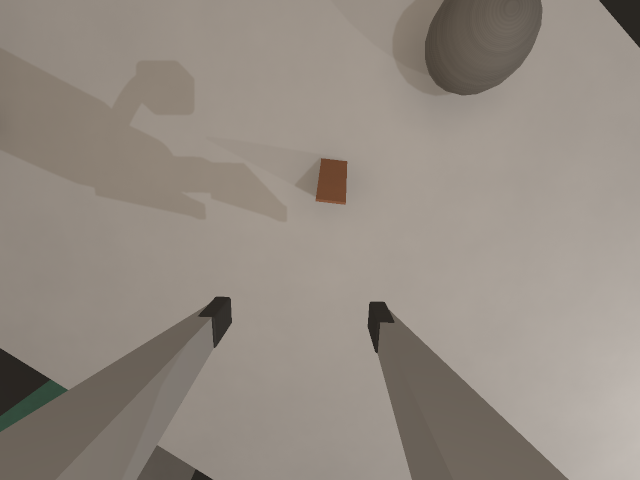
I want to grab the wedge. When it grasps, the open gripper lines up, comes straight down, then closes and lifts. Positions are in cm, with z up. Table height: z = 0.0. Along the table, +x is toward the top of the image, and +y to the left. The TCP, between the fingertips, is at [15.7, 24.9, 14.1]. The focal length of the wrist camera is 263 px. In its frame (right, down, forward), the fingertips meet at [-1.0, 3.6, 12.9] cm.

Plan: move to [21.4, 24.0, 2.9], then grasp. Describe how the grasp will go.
It's held firmly, and lifts cleanly.

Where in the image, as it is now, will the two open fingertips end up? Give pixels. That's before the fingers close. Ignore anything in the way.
[282, 186] and [360, 189]

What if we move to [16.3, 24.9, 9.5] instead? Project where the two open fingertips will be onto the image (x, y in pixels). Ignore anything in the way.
[255, 268] and [357, 271]

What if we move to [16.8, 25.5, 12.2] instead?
[232, 275] and [353, 279]

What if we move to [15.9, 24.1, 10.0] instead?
[266, 277] and [371, 280]

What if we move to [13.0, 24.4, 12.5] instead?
[254, 340] and [372, 344]

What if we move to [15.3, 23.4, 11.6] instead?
[273, 296] and [388, 299]

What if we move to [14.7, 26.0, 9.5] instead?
[240, 291] and [341, 294]

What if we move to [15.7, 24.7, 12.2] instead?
[247, 294] and [367, 298]

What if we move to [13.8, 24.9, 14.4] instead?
[232, 348] and [367, 352]
